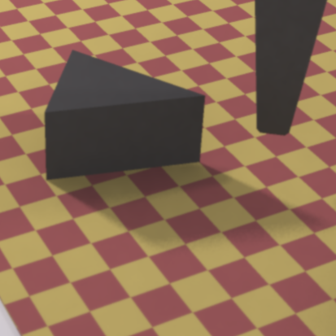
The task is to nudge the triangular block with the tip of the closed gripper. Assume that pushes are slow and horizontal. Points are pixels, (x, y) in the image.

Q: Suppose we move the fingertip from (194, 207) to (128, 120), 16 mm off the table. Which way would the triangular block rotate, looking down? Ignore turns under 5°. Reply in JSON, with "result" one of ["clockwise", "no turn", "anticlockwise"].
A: {"result": "anticlockwise"}
